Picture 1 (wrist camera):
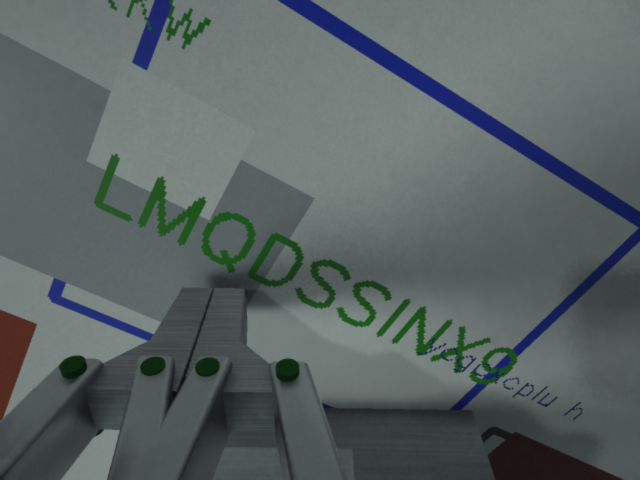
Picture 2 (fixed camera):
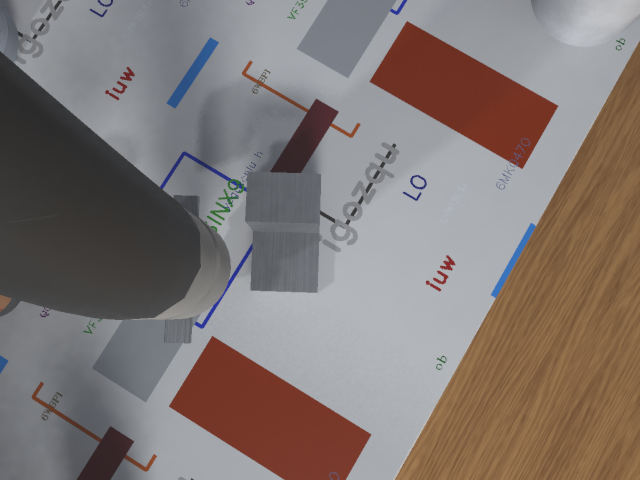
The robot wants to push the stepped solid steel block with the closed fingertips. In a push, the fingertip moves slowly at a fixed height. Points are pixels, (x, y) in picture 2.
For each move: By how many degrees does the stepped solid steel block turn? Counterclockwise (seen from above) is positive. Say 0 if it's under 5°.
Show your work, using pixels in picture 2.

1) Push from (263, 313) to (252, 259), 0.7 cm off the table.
Center of mass: (285, 218)
Looking along the push, its line passes 3.5 cm left of the center of mass.
Pushing on the left turns it clockwise.
Answer: -18
